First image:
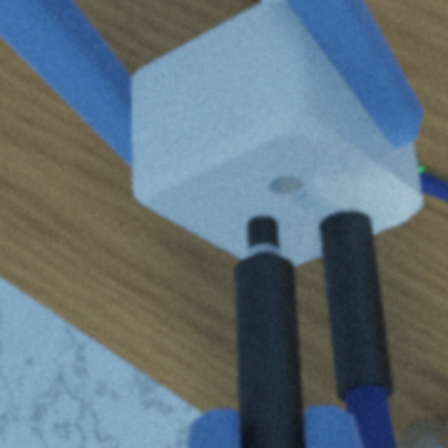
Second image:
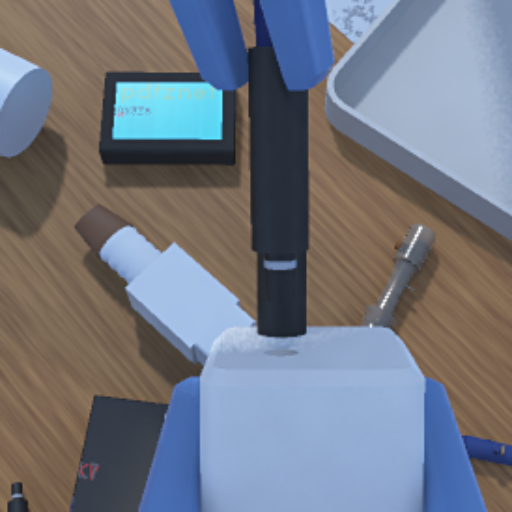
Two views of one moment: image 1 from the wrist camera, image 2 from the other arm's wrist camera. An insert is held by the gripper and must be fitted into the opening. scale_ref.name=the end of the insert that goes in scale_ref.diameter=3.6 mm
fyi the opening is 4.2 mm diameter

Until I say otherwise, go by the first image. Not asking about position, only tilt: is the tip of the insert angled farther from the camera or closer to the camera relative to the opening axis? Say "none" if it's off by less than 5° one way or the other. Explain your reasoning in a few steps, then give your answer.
If it were straight, the insert would be seen about 60° from end-on
It's seen about 57° from end-on
Its back end leans 60 - 57 = 3° closer to the camera, so its tip points farther from the camera
So: none
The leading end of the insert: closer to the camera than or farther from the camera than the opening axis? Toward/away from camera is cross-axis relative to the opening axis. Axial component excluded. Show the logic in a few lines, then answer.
The first image: tip at [262, 223], opening at [286, 185]
The second image: tip at [280, 299], opening at [281, 352]
Let g be the gap along the axis, d the offset away from the first image's camera, and s the offset to the right in the first image
s ≈ -3.1 mm
In the first image it looks 4.0 mm out along the axis: 0.86 g + 0.52 d + 0.01 s = 4.0
In the second image it looks 0.0 mm across the axis (right is positive): 0.57 d - 0.82 s = 0.0
Solving: g = 7.4 mm, d = -4.5 mm
So: closer
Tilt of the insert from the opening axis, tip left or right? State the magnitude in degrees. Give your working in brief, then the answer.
Tip at [262, 223]
20 mm back along its center line: [269, 382]
If it were straight, that would be at [275, 387]
The difference has a component of 5.5 px left
At about 9.48 px/mm, that's 5.5 / 9.48 = 0.6 mm
Its back end leans asin(0.6 / 20) = 2° that way, so its tip points right
So: 2° right
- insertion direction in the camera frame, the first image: [-0.07, -0.87, 0.49]
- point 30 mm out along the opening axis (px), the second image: [280, 108]
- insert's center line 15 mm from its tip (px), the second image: [279, 172]
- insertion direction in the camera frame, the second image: [0.00, 1.00, 0.09]
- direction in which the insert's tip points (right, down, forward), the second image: [0.01, 0.99, 0.16]
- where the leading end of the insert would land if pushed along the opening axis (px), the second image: [281, 362]
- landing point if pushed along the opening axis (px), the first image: [257, 167]
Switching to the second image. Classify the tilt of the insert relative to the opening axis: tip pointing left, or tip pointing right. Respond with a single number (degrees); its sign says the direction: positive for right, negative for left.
+1
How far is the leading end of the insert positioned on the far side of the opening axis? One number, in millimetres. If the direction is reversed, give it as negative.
-5.5
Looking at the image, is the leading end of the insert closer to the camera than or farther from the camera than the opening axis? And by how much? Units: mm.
5.5 mm closer
